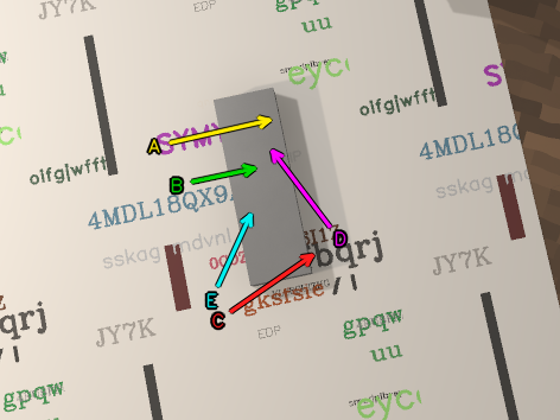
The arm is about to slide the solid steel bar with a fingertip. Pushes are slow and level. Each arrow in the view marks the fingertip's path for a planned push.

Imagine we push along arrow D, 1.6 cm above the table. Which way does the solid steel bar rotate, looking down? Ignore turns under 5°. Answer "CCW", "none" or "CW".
CCW
